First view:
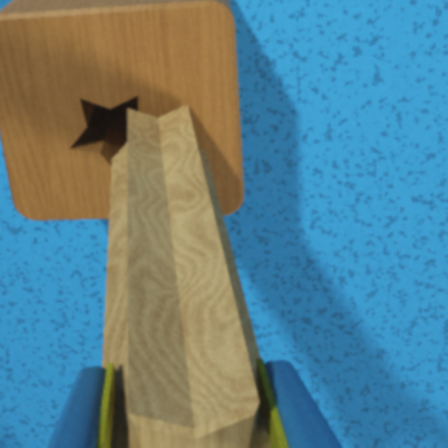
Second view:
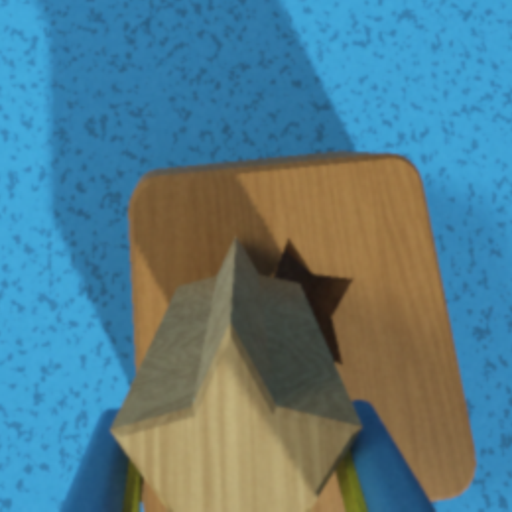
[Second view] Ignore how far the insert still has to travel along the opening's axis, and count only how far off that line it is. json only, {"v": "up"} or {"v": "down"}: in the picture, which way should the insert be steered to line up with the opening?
{"v": "down"}
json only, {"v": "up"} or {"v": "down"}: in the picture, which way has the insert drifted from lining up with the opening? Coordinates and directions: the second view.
{"v": "up"}
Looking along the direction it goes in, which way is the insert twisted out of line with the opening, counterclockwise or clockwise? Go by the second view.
It's twisted 3.2° clockwise out of line.
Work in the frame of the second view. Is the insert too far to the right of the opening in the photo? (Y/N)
N
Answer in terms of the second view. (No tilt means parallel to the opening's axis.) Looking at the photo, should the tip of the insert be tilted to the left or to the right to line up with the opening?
To the left.
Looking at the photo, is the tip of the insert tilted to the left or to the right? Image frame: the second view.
To the right.
